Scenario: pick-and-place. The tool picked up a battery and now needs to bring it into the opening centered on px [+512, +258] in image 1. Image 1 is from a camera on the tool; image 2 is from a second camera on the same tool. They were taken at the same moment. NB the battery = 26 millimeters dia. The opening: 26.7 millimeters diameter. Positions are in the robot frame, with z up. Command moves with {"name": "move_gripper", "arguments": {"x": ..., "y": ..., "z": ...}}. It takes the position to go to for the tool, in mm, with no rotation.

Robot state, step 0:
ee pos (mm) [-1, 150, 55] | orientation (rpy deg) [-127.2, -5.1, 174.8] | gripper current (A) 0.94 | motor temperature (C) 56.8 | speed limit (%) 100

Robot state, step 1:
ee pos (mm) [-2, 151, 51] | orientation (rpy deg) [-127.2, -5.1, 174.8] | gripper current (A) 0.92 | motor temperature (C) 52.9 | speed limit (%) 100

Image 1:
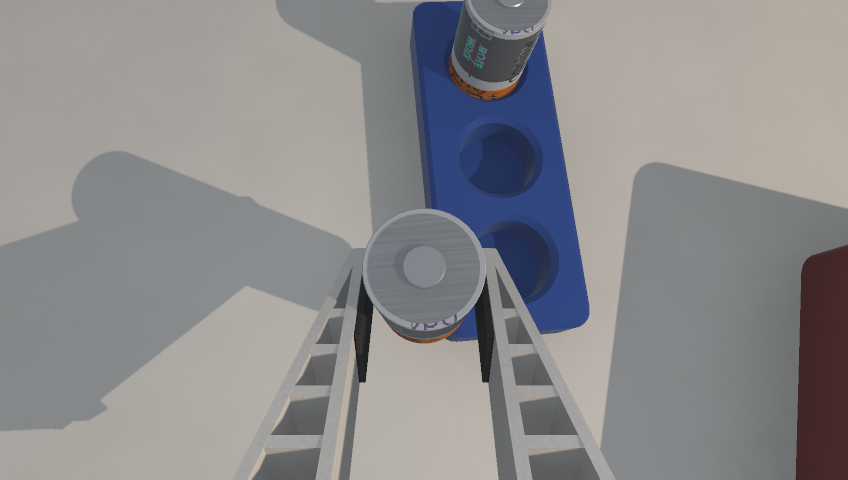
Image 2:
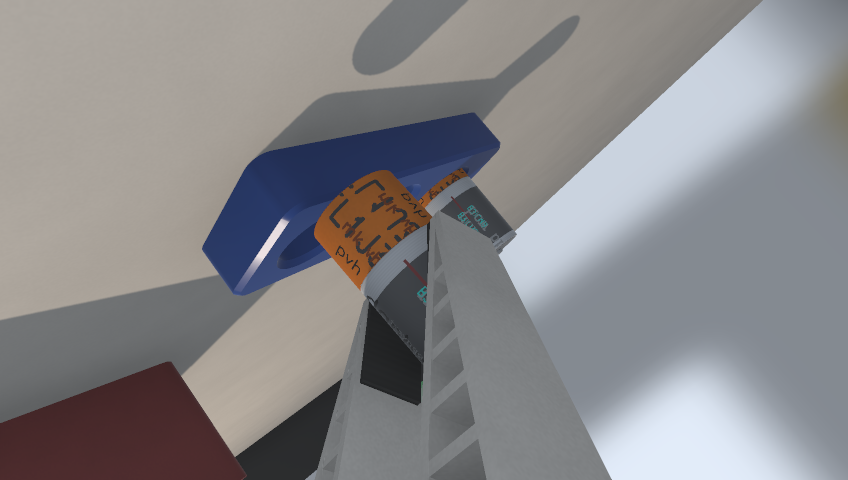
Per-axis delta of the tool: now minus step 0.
[-1, 1, -4]
